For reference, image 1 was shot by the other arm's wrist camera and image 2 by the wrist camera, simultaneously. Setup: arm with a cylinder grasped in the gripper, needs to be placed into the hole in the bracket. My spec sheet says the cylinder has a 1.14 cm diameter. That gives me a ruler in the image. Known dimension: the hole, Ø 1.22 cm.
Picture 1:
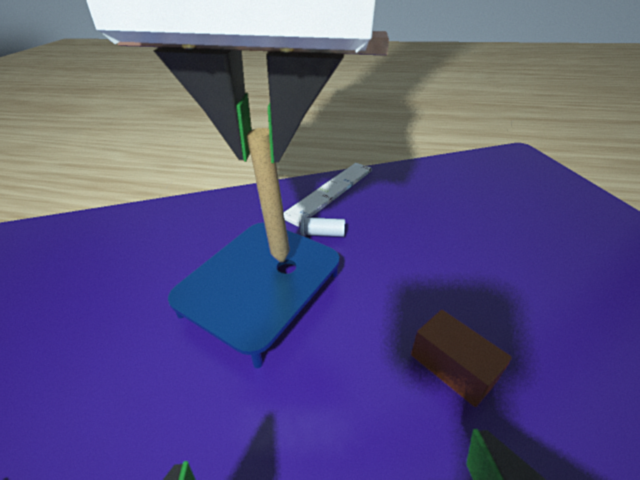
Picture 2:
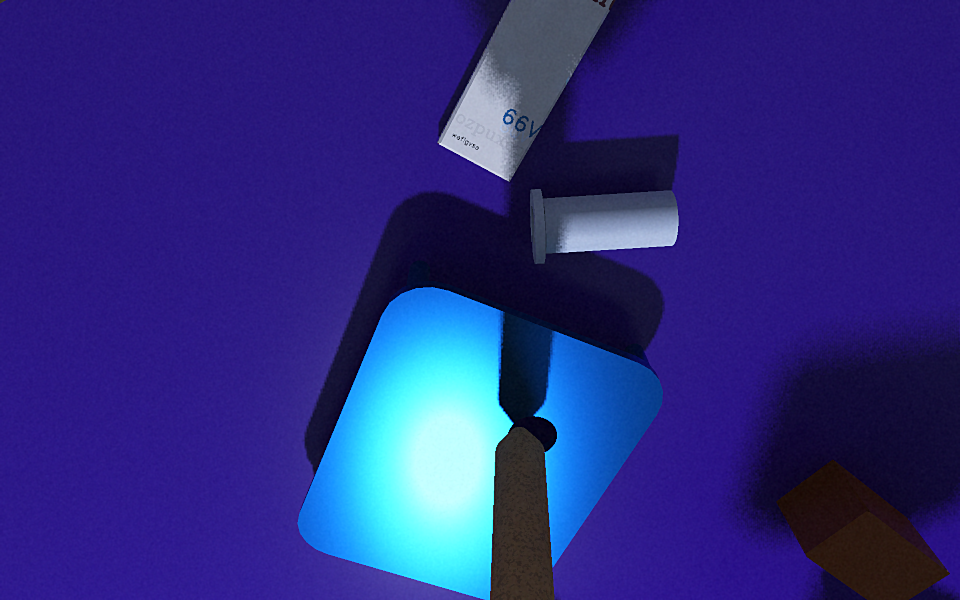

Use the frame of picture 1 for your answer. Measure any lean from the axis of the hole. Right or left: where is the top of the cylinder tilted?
left

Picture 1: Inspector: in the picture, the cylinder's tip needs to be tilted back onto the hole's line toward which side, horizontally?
Left

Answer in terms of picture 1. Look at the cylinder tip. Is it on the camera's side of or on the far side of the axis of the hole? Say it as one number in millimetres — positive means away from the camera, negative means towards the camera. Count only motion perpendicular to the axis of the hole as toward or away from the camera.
3.8

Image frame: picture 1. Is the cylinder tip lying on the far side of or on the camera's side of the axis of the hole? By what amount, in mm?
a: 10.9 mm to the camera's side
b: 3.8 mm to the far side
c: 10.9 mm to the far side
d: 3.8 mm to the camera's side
b

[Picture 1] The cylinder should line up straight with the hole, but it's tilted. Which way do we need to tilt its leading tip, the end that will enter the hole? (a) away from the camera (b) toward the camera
a

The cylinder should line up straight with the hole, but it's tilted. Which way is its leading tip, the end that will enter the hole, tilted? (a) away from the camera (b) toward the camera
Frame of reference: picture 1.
b
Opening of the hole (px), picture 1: (286, 266)
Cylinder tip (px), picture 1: (281, 259)
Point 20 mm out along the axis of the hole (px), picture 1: (283, 241)
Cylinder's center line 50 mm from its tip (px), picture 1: (268, 187)
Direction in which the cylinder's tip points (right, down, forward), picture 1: [0.08, 0.77, 0.63]
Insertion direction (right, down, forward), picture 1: [0.03, 0.76, 0.65]
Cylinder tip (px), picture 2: (519, 434)
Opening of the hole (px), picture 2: (532, 436)
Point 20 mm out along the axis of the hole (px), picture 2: (539, 494)
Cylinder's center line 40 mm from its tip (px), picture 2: (521, 568)
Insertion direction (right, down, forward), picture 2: [-0.01, -0.46, 0.89]
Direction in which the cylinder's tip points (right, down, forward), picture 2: [0.04, -0.45, 0.89]
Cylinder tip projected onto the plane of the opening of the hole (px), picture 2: (518, 426)
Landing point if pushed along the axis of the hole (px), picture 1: (282, 262)
